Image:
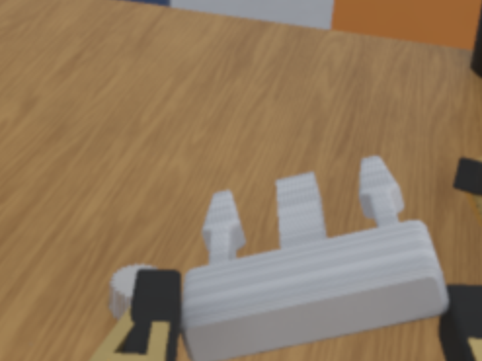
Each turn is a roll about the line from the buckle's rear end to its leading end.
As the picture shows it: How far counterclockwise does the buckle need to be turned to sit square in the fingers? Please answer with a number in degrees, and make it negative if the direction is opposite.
-17
